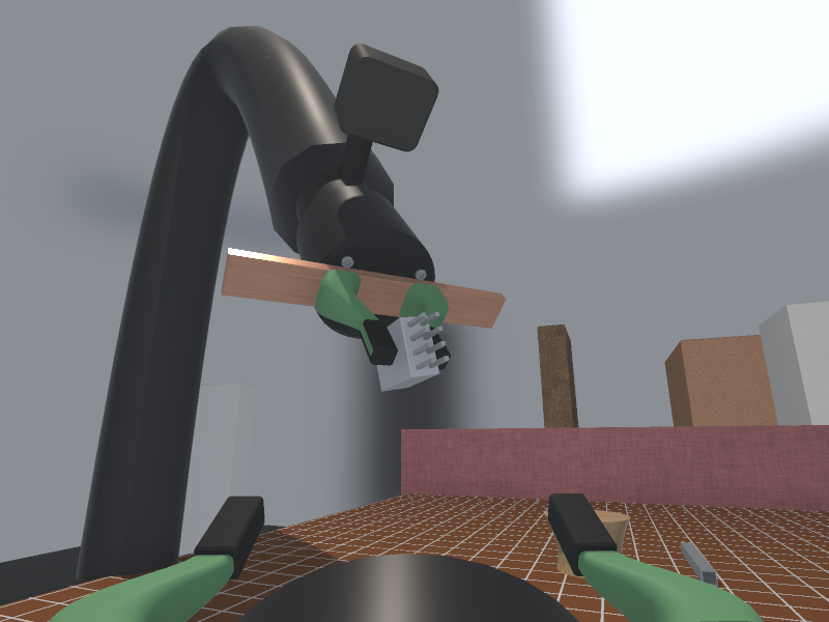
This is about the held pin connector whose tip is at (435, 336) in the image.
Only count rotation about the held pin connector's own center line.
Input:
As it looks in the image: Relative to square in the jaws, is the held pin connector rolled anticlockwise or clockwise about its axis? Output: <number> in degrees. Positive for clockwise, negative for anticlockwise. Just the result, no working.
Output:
-10

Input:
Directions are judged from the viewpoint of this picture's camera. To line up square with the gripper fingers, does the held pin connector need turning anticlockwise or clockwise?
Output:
Clockwise

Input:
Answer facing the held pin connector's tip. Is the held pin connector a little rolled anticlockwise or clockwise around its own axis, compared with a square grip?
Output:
Anticlockwise

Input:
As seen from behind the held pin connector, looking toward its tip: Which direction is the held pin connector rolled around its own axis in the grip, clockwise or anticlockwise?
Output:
Clockwise
